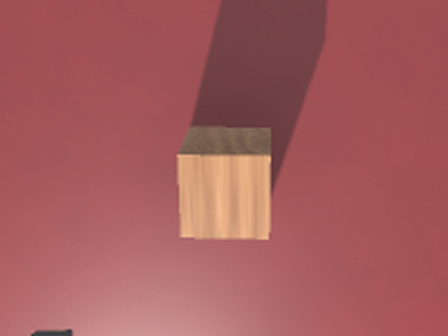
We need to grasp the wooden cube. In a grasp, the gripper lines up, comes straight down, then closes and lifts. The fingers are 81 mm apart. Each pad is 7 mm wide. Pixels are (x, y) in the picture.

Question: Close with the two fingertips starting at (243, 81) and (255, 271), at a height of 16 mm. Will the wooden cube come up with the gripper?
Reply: Yes
